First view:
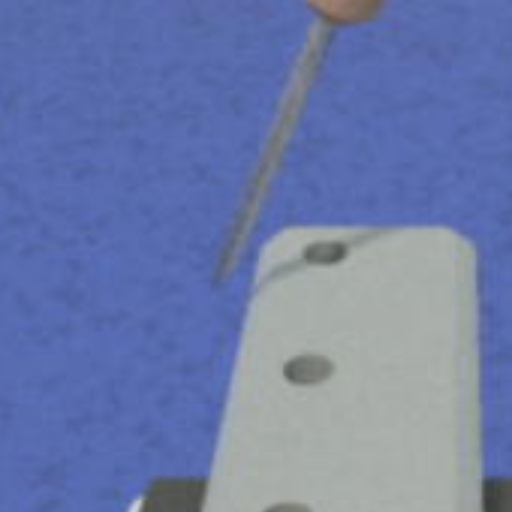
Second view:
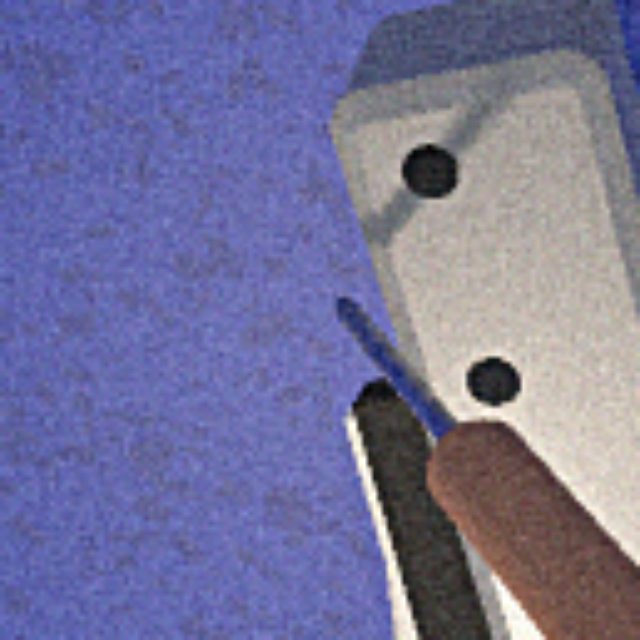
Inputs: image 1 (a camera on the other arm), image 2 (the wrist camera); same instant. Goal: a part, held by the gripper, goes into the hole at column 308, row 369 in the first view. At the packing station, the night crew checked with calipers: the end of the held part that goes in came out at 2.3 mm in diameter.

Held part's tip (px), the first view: [213, 288]
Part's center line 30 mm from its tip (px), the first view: [311, 56]
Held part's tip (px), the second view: [336, 297]
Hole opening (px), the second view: [493, 382]
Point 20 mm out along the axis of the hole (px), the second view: [474, 486]
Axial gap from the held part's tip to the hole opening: 1.6 mm
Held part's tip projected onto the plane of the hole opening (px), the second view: [338, 290]
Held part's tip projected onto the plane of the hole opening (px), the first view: [214, 300]

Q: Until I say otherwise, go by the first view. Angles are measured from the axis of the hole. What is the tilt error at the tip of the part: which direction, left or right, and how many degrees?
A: Left, 23°

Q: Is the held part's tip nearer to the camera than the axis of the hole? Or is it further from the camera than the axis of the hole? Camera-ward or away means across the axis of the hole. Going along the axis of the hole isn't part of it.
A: Further

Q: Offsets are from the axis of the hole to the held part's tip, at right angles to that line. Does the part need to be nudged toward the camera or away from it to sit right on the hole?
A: Toward it

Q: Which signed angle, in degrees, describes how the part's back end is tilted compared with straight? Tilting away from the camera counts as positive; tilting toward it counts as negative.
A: -9°

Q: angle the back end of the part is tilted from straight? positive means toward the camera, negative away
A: +9°

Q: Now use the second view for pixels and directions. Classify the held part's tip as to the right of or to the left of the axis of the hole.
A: Left
